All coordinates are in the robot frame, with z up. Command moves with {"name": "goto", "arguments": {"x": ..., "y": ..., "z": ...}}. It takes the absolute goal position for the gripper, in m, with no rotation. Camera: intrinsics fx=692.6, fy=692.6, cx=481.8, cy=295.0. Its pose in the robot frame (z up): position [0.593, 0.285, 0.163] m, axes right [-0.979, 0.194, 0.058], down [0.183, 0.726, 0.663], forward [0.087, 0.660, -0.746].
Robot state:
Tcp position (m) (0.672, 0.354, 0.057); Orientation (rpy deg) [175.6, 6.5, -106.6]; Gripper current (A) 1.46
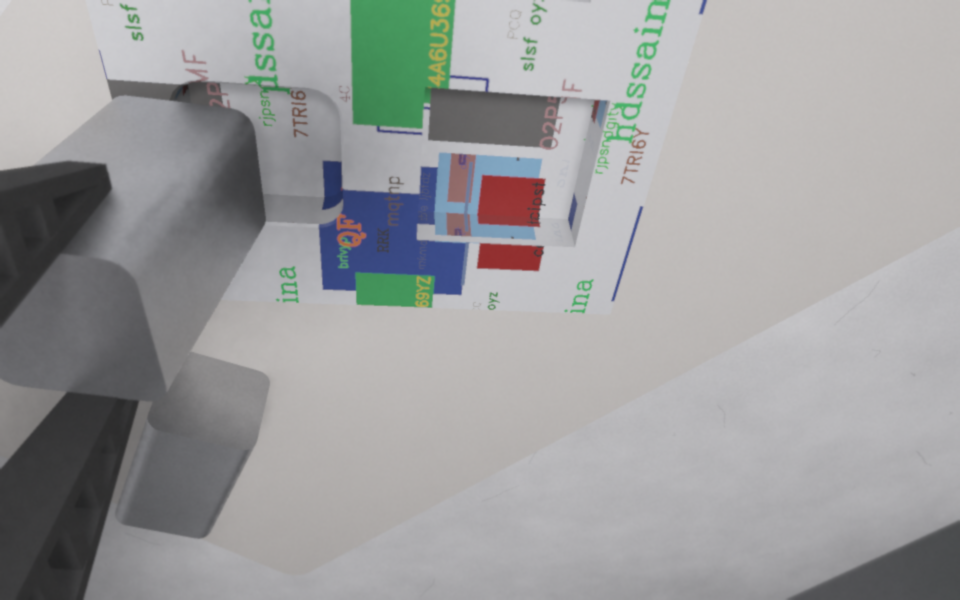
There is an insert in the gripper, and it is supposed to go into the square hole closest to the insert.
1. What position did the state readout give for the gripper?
(0.672, 0.354, 0.057)
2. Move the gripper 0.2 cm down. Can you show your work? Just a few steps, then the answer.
Now at (0.672, 0.354, 0.057)
Move by (0.000, 0.000, -0.002)
x: 0.672 + 0.000 = 0.672
y: 0.354 + 0.000 = 0.354
z: 0.057 - 0.002 = 0.055
So: {"name": "goto", "arguments": {"x": 0.672, "y": 0.354, "z": 0.055}}
